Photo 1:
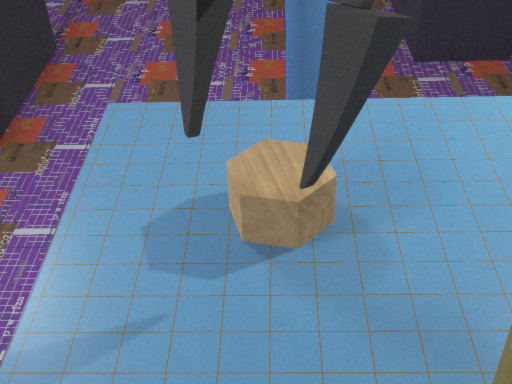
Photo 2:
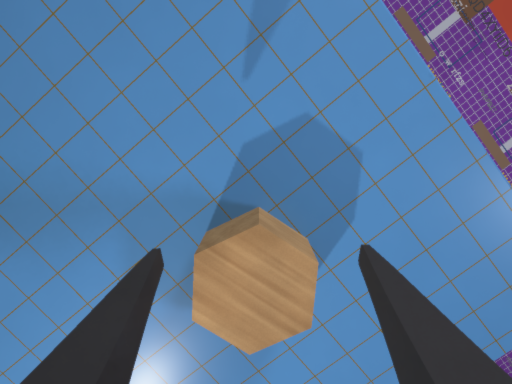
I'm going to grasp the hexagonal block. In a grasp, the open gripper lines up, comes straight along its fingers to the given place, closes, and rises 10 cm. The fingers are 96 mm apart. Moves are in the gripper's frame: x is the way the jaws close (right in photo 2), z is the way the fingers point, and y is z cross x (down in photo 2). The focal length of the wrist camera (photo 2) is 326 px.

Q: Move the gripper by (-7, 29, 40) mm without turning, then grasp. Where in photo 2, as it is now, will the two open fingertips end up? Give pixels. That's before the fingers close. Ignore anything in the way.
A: (174, 248) and (325, 245)

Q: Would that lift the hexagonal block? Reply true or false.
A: true
